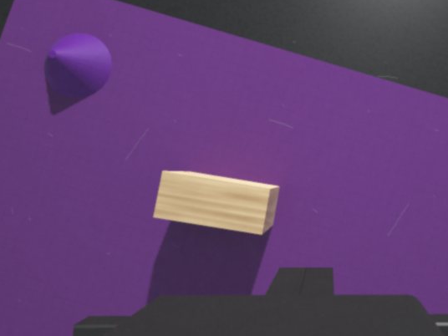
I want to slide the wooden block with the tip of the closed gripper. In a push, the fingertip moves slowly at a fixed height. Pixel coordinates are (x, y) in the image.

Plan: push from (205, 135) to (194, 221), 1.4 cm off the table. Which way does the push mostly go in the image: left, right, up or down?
down

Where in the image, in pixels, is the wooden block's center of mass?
(222, 200)

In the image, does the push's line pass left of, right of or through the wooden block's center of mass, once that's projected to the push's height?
Left of it

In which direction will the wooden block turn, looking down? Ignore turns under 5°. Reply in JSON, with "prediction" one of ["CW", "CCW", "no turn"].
{"prediction": "CCW"}
